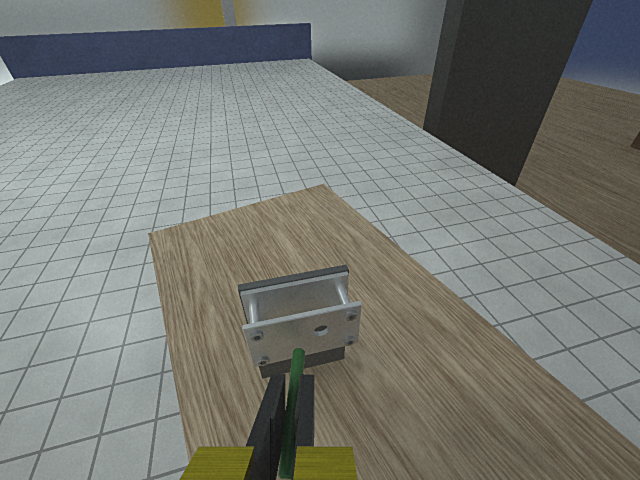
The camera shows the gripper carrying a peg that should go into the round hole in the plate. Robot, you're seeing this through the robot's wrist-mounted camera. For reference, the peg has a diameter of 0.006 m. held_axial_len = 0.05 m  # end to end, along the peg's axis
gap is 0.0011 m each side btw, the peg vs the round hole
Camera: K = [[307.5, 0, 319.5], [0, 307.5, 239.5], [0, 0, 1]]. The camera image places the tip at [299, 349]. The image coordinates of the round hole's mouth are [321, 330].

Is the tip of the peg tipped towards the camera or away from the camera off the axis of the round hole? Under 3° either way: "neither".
Towards
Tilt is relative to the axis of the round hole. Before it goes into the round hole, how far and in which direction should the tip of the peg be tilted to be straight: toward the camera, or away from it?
6.7° away from the camera
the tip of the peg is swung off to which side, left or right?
right
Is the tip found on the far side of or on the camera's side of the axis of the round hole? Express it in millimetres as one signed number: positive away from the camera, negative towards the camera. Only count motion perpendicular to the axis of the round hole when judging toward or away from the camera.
2.9
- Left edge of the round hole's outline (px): [313, 333]
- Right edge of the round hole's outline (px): [329, 328]
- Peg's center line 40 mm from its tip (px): [288, 447]
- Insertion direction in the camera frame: [-0.24, -0.60, 0.76]
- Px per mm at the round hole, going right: 2.0
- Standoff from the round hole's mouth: 4.7 mm
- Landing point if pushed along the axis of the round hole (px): [297, 341]
